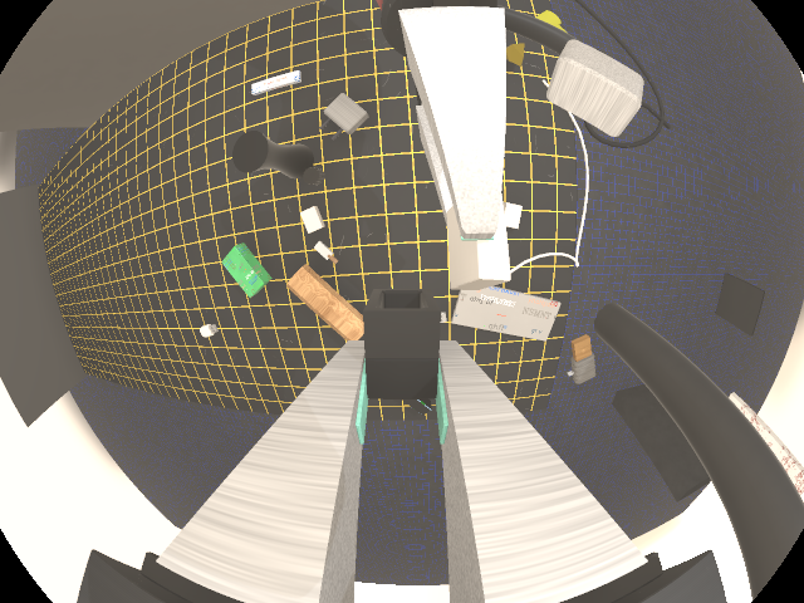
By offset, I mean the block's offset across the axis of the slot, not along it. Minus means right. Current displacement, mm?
-22 mm
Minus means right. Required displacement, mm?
22 mm
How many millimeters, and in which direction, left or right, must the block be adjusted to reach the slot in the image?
22 mm, left
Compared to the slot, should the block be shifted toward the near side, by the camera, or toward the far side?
Toward the near side, 4 mm.
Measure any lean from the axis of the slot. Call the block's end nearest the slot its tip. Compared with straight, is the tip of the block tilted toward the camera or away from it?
The tip is tilted 19.6° toward the camera.
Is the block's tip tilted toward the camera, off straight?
Yes.
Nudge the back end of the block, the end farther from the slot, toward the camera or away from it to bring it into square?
Toward the camera
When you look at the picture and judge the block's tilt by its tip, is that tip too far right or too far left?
The tip is too far right.
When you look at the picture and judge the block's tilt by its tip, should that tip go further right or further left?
The tip should go further left.
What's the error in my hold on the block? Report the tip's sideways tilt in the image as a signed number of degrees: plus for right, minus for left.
3.3°
